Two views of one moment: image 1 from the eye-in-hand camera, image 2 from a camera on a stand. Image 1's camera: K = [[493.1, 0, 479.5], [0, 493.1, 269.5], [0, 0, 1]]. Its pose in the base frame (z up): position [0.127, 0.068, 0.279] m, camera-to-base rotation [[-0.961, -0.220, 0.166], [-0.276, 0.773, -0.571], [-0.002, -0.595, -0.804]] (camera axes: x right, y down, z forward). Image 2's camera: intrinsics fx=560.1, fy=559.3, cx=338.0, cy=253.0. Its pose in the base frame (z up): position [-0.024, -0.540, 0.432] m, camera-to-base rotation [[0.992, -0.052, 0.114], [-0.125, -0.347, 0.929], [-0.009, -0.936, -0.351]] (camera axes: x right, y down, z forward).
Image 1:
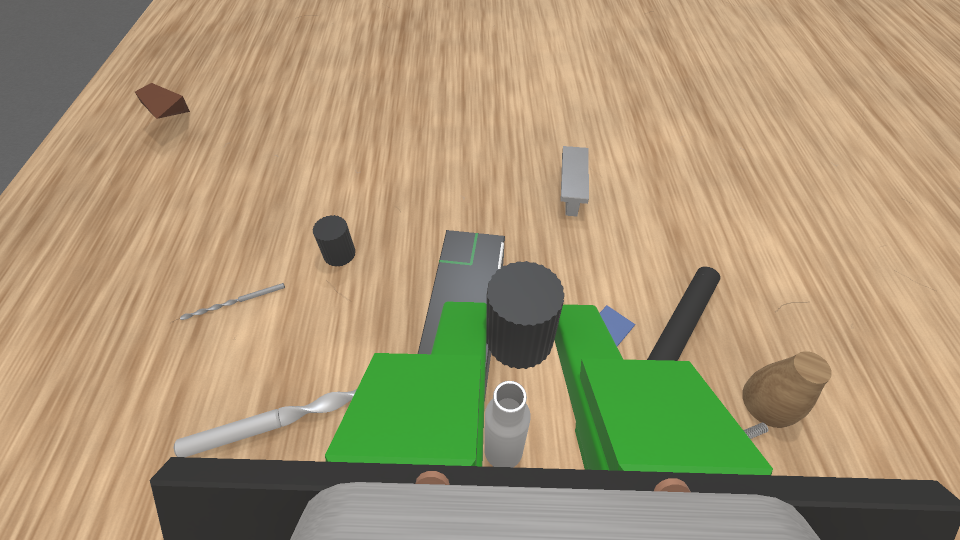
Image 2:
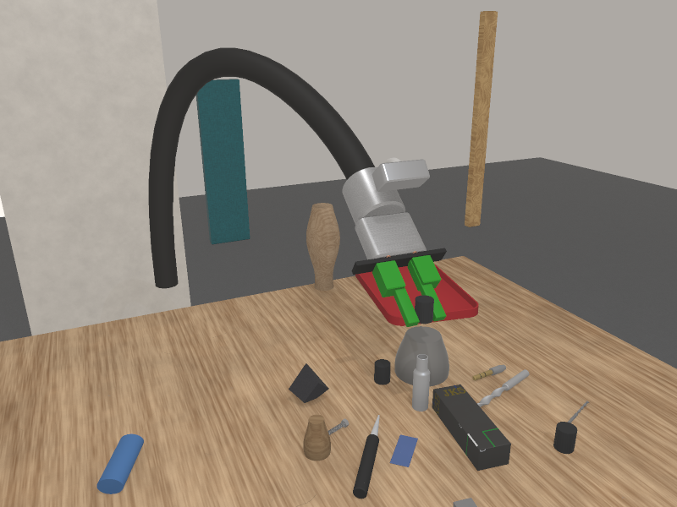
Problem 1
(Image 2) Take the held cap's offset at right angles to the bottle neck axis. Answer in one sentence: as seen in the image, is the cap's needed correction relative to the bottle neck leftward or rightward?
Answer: Its needed correction is rightward.
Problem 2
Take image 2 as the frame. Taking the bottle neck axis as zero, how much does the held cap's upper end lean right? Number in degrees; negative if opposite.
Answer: 0
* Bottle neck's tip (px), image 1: [510, 396]
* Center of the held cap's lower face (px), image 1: [519, 338]
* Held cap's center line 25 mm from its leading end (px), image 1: [525, 291]
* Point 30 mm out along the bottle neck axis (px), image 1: [514, 360]
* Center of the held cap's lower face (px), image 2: [423, 319]
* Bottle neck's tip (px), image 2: [422, 356]
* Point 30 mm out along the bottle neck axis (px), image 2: [423, 333]
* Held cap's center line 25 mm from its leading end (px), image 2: [424, 299]
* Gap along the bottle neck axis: 46.6 mm
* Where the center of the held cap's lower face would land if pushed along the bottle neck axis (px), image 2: [421, 356]
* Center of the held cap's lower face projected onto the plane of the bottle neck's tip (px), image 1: [511, 397]
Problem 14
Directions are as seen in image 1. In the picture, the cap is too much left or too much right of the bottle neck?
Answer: Too much right
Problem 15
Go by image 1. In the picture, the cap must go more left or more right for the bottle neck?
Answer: More left
